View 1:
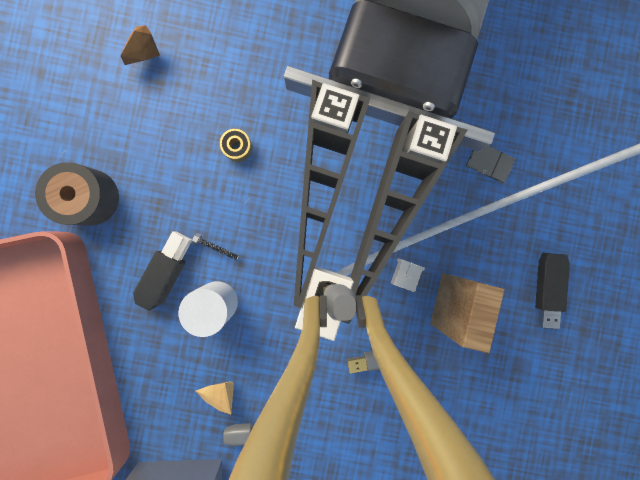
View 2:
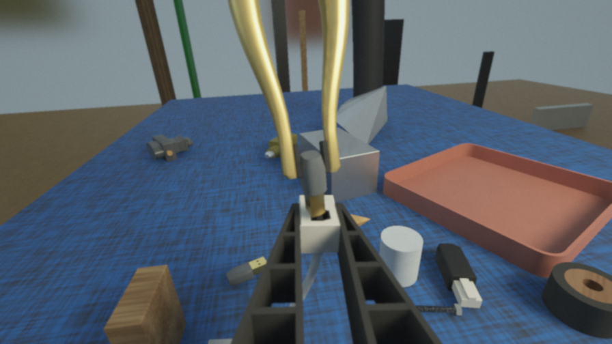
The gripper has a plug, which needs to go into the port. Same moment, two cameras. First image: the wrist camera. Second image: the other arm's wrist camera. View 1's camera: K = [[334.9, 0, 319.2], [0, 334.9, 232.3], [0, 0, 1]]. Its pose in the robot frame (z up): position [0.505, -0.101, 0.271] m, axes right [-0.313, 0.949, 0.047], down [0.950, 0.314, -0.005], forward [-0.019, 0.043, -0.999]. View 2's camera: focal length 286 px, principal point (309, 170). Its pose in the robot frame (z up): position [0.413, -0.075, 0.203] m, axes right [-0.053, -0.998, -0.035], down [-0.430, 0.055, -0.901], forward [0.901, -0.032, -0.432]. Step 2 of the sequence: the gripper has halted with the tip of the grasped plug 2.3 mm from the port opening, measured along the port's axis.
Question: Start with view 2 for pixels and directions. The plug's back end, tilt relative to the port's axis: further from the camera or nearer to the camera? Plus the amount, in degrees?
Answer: nearer, 3°

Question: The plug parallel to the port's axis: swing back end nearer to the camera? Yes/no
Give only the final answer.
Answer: no

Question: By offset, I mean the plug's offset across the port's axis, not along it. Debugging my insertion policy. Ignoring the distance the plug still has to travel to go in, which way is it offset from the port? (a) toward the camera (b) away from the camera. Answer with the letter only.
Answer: a

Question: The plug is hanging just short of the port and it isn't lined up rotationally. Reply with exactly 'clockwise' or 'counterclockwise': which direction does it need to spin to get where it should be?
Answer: clockwise

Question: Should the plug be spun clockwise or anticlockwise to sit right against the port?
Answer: clockwise

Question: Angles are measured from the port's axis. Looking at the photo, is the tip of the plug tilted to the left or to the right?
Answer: To the right.

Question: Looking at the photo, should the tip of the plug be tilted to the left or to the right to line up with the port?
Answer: To the left.
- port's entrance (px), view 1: (326, 292)
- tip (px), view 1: (332, 294)
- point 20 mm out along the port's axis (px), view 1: (327, 301)
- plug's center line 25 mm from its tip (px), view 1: (342, 305)
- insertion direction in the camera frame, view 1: [0.01, 0.02, 1.00]
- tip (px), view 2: (315, 211)
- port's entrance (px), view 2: (320, 214)
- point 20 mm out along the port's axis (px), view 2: (321, 176)
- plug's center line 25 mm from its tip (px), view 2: (311, 163)
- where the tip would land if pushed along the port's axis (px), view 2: (315, 215)
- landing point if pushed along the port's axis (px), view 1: (331, 293)
